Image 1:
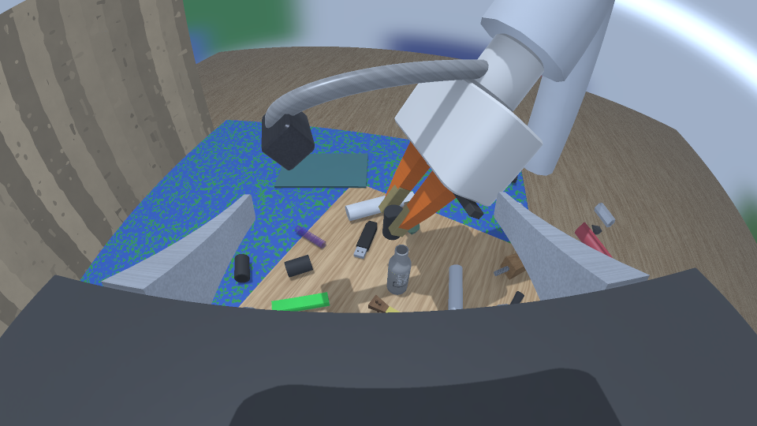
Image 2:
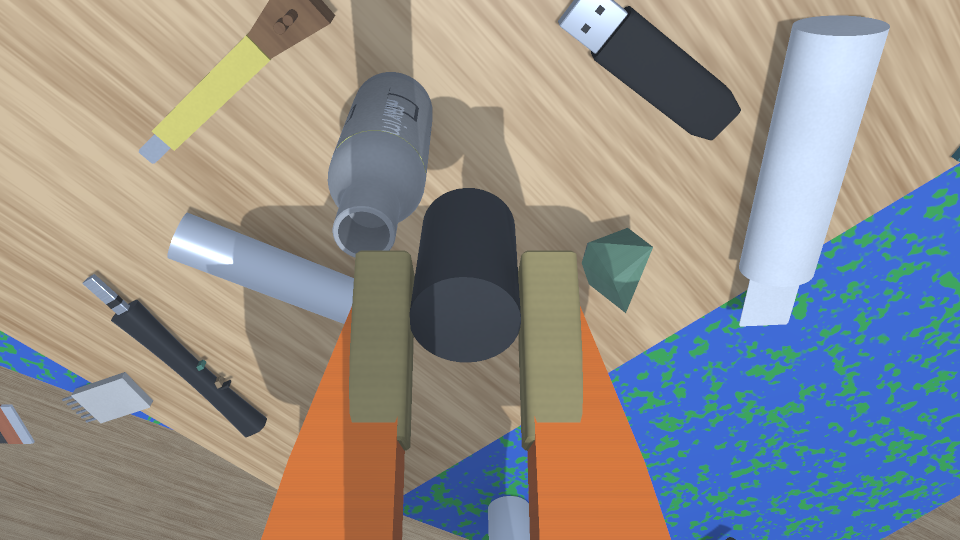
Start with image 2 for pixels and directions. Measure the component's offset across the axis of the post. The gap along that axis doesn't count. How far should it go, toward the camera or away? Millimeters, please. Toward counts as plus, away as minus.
-5.0 mm

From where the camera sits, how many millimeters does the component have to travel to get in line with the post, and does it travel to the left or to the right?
20.1 mm, to the left

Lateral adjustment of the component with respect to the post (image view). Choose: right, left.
Left
